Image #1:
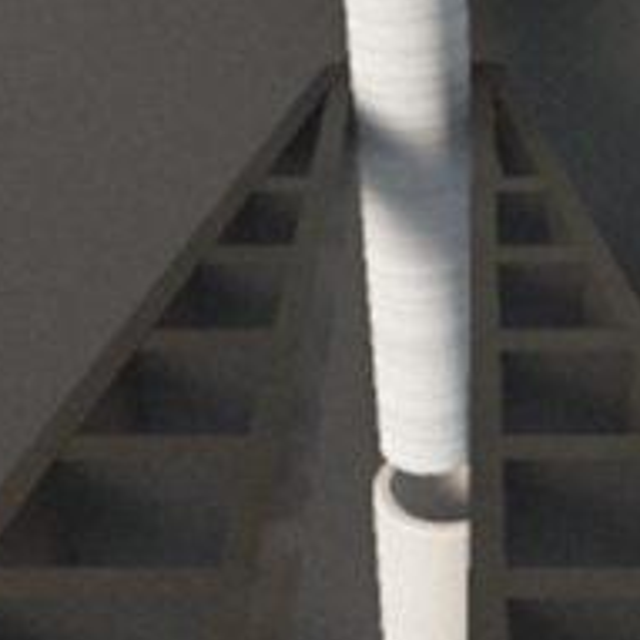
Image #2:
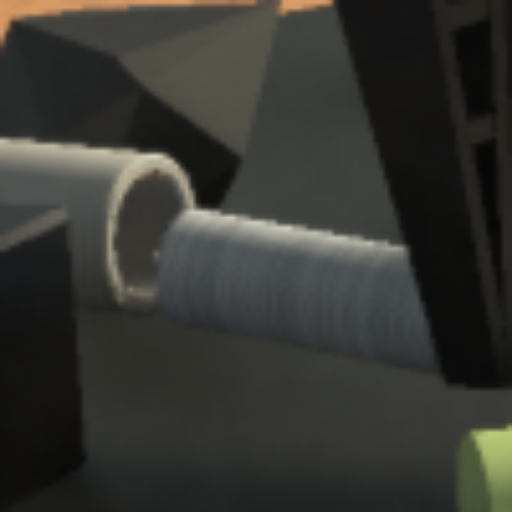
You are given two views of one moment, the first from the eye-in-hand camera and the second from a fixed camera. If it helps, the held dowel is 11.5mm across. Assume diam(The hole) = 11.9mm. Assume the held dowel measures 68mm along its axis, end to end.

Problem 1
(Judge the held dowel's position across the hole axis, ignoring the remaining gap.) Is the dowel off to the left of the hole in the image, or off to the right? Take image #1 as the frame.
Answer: It's off to the left.
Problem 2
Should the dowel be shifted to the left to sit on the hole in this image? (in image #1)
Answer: No
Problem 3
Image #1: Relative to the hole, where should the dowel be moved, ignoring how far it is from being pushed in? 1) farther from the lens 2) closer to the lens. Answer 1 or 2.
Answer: 2
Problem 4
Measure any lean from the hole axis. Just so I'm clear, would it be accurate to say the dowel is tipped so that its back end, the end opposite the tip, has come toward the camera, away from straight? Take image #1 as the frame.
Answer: No
